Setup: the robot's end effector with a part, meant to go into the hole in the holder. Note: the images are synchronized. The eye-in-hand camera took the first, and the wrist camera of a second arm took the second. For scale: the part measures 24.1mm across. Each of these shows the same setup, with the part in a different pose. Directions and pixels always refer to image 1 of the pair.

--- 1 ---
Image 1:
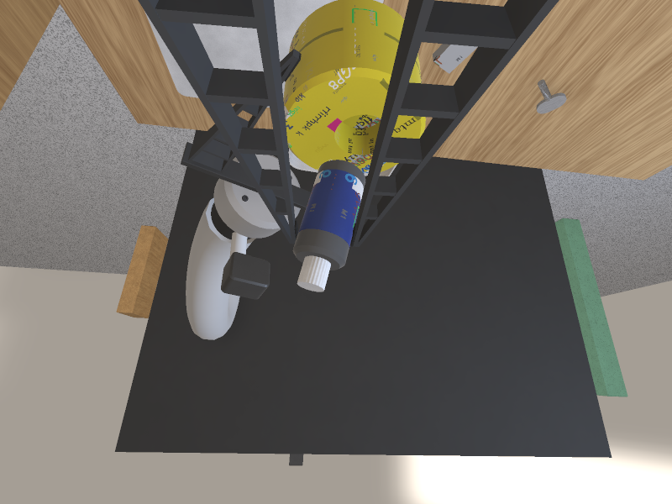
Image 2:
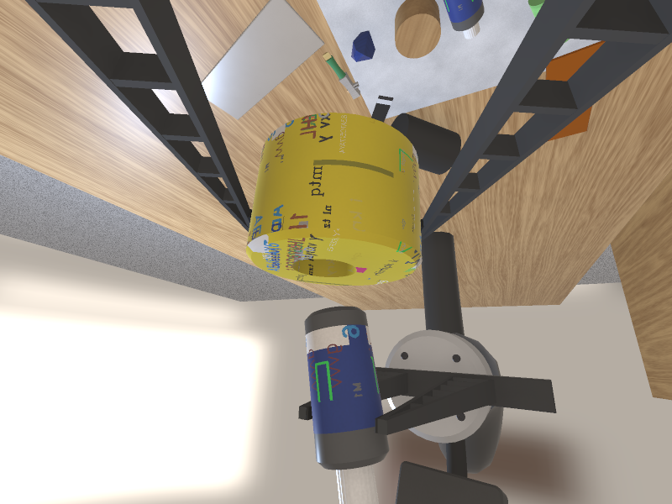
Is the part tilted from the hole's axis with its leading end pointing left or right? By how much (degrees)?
right, 12.2 deg
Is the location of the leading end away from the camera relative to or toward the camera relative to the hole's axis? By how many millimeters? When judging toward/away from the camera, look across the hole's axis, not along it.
away, 3.5 mm
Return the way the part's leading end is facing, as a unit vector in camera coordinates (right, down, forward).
[0.24, -0.90, 0.38]
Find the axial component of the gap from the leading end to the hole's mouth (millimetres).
20.2 mm

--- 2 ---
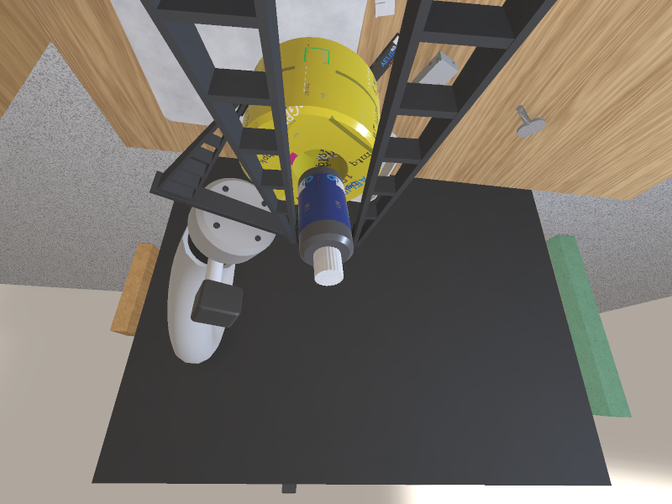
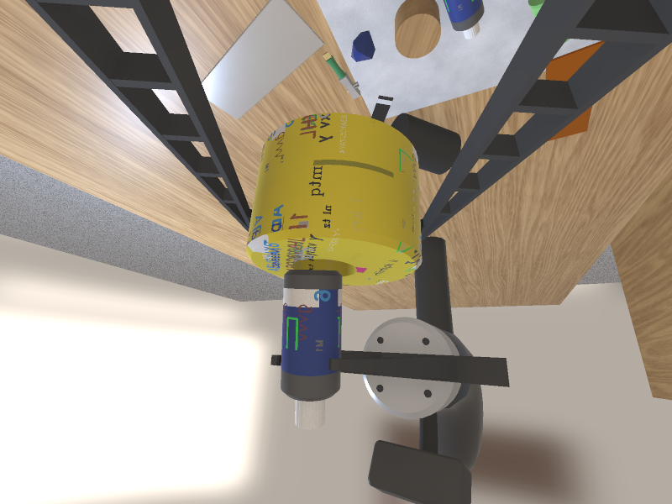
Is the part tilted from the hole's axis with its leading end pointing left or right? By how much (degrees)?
left, 5.2 deg
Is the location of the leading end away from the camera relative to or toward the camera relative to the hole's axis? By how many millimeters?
away, 7.7 mm
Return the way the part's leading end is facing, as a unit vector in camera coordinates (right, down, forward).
[-0.09, -0.78, 0.61]
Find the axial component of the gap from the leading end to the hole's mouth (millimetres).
2.7 mm

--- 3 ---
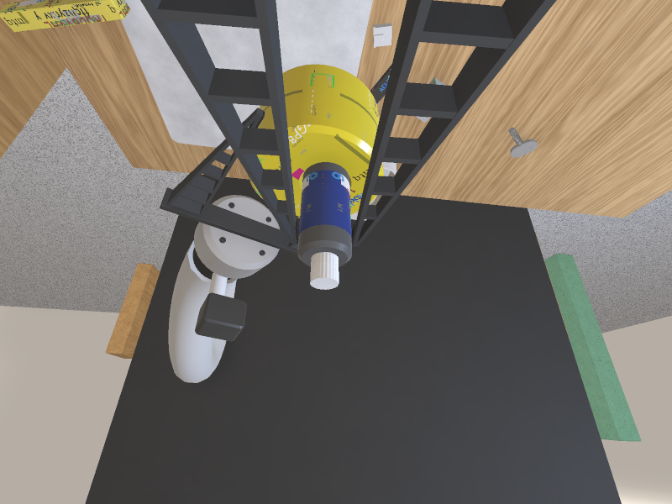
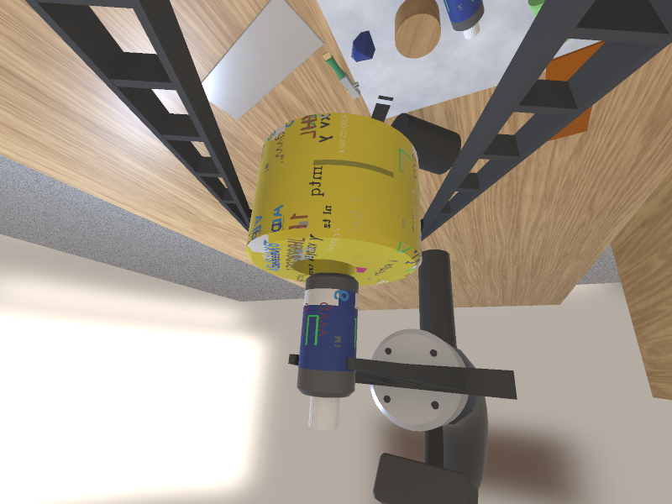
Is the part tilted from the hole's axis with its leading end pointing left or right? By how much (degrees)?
left, 1.1 deg
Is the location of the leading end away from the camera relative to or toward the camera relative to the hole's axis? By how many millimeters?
toward, 7.7 mm
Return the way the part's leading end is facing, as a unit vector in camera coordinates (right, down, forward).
[0.00, -0.86, 0.51]
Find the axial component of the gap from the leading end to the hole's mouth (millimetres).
1.9 mm

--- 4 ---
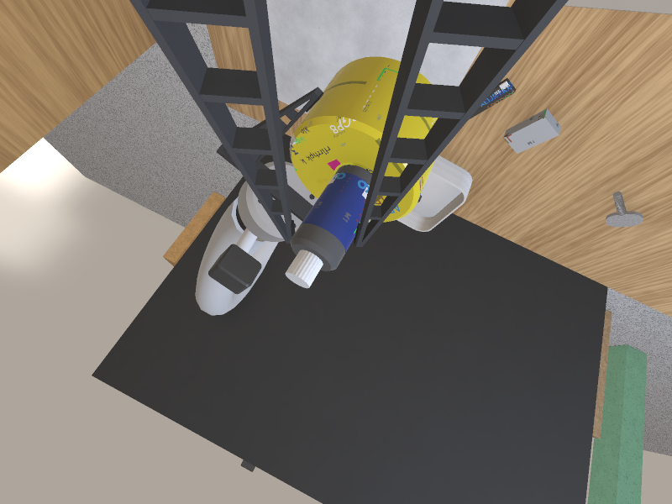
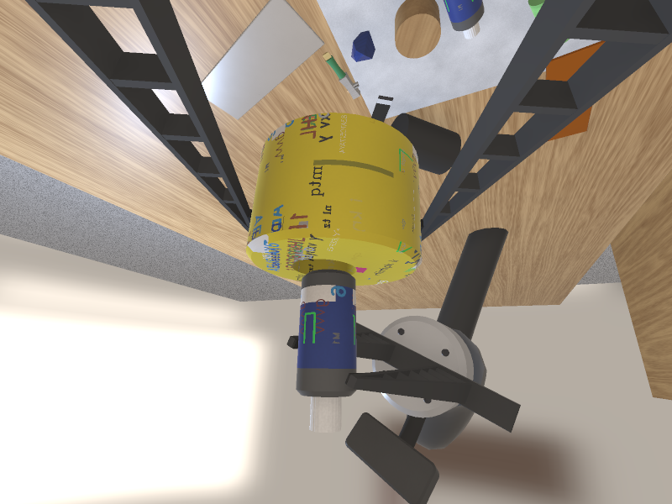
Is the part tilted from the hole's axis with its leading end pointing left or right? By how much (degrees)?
right, 3.0 deg
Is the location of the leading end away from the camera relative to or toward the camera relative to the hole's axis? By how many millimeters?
toward, 4.9 mm
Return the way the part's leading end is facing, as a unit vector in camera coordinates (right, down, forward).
[0.47, -0.79, 0.39]
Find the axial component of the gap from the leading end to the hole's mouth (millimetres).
1.9 mm
